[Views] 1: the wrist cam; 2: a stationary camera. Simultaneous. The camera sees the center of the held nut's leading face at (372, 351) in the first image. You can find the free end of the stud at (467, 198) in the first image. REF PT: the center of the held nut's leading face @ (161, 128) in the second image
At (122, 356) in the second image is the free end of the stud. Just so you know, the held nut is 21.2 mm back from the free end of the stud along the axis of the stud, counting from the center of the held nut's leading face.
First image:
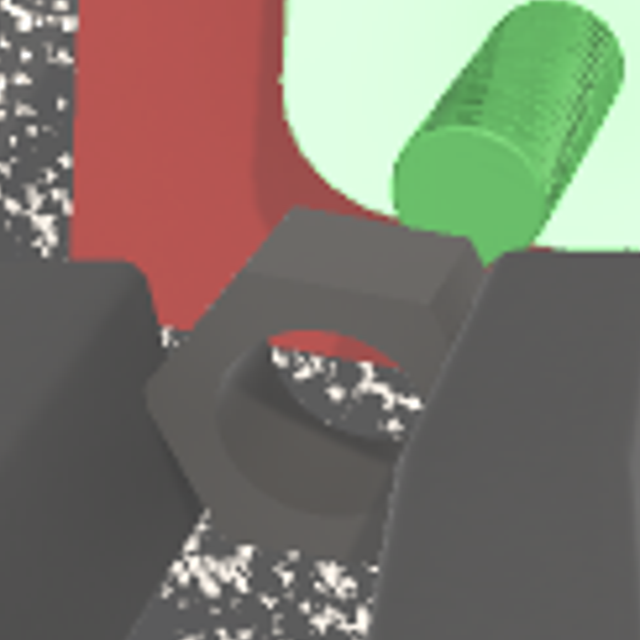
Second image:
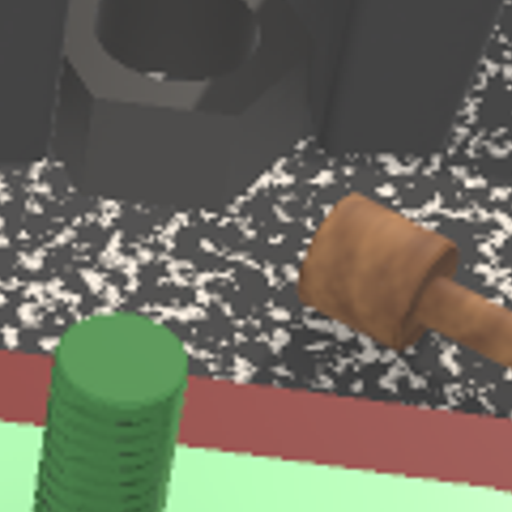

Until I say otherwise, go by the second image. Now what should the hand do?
It's lined up and straight, so slide it straight on.
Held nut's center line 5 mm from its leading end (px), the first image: (344, 393)
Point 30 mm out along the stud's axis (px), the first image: (318, 428)
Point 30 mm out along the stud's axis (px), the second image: (173, 22)
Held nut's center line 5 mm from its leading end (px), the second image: (169, 69)
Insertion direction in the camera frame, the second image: [-0.05, 0.61, 0.79]
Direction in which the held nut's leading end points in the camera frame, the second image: [-0.04, 0.61, 0.79]
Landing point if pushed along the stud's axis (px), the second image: (125, 356)
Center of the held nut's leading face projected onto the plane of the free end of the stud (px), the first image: (471, 198)
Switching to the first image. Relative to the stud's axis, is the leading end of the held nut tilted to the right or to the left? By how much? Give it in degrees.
0 deg
